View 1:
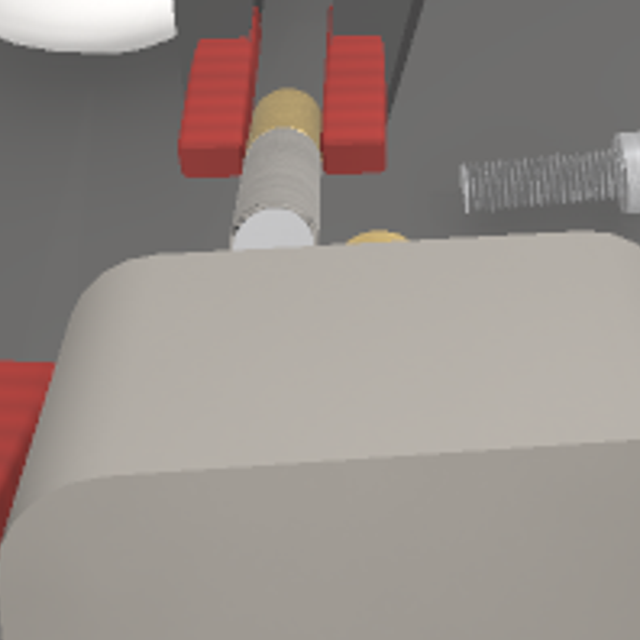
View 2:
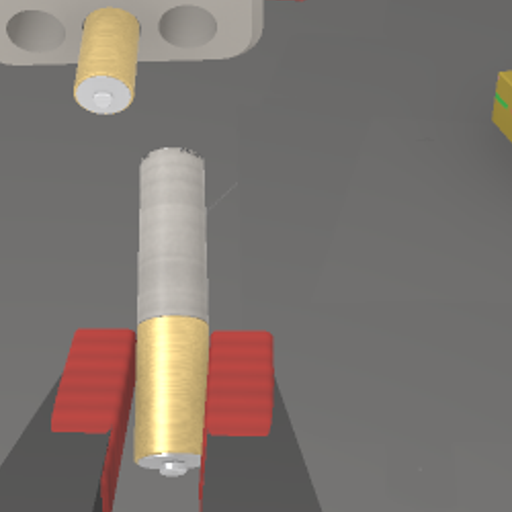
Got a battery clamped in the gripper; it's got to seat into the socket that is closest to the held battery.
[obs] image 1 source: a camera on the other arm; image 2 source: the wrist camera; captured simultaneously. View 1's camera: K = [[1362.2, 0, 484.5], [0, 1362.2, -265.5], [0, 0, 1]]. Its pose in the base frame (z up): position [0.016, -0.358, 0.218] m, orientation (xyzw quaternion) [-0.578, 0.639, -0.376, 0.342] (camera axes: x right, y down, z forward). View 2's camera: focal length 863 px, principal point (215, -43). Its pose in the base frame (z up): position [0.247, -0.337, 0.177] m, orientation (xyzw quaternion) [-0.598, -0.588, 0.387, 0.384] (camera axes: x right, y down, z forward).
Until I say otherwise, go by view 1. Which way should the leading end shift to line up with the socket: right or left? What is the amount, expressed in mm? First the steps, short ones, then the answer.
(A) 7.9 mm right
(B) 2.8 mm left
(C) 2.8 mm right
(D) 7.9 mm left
Leading end at (273, 247), socket at (230, 387)
Gap along the axis ≈ 28.0 mm
Pushed straight in, it lands at (256, 422)
Its miss has a component of 29.5 px right
Scale that way ≈ 10.36 px/mm
Offset = 29.5 / 10.36 = 2.8 mm
Answer: B

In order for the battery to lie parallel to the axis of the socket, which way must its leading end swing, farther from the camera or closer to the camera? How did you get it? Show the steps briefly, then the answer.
Leading end at (273, 247)
30 mm back along its center line: (283, 156)
If it were straight, that would be at (286, 116)
The difference has a component of 37.9 px farther from the camera
At about 6.46 px/mm, that's 37.9 / 6.46 = 5.9 mm
Its tail end leans asin(5.9 / 30) = 11° that way, so its leading end points closer to the camera
Answer: Farther

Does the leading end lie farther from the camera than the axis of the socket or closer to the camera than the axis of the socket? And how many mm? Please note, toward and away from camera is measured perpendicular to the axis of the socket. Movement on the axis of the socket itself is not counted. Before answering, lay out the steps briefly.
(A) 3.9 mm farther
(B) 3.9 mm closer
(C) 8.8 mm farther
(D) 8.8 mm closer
View 1: leading end at (273, 247), socket at (230, 387)
View 2: leading end at (172, 161), socket at (187, 27)
Let g be the gap along the axis, d the offset away from view 1's camera, and s the offset to the right in view 1
s ≈ 2.8 mm
In view 1 it looks 15.0 mm out along the axis: 0.64 g - 0.77 d + 0.01 s = 15.0
In view 2 it looks 22.3 mm out along the axis: 0.68 g + 0.71 d + 0.15 s = 22.3
Solving: g = 28.1 mm, d = 3.9 mm
Answer: A
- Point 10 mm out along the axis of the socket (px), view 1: (239, 319)
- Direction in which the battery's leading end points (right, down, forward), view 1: [0.11, 0.05, -0.99]
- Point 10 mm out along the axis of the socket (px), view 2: (186, 65)
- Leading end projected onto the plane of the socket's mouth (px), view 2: (177, 43)
